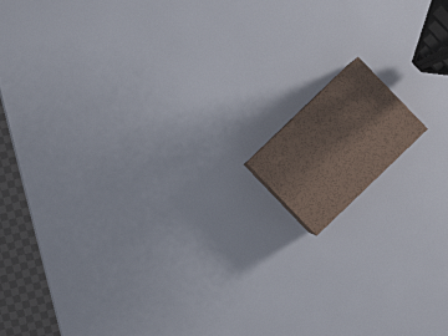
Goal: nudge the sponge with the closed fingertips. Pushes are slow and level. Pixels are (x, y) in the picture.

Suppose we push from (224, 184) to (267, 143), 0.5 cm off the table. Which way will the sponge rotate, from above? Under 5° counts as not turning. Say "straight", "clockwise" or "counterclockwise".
clockwise
